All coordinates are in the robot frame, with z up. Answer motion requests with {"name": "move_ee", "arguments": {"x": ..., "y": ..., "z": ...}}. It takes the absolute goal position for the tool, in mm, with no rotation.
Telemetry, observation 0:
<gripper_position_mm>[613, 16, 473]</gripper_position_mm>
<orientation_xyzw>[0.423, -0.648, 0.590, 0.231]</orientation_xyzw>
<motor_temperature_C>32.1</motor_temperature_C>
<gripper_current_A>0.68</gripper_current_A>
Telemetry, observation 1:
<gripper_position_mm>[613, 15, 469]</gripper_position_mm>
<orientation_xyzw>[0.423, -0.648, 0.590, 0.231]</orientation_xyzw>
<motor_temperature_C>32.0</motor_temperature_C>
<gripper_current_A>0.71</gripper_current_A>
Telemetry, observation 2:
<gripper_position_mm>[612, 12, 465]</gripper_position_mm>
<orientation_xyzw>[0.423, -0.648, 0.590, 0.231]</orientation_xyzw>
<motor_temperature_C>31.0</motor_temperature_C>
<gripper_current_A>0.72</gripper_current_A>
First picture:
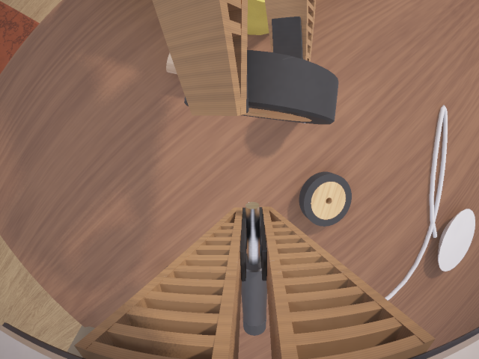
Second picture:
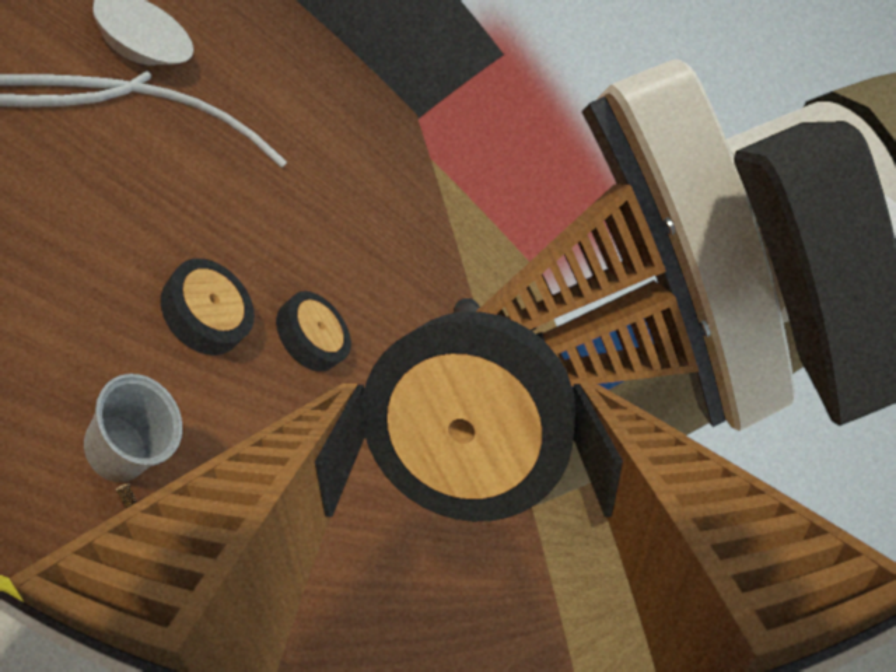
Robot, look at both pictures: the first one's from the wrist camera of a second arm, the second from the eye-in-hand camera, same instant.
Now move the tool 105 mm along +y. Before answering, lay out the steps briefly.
Now at [612, 12, 465]
Move by [0, 105, 0]
x: 612 + 0 = 612
y: 12 + 105 = 117
z: 465 + 0 = 465
So: {"name": "move_ee", "arguments": {"x": 612, "y": 117, "z": 465}}
